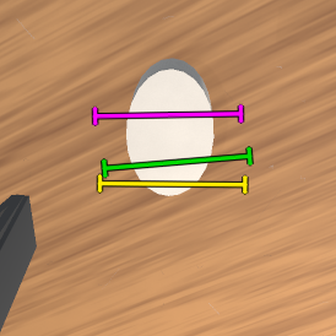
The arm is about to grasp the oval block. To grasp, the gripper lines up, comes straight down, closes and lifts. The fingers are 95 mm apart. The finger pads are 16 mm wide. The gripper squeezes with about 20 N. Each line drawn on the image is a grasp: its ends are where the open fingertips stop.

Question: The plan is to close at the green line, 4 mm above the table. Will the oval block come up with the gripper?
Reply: Yes.
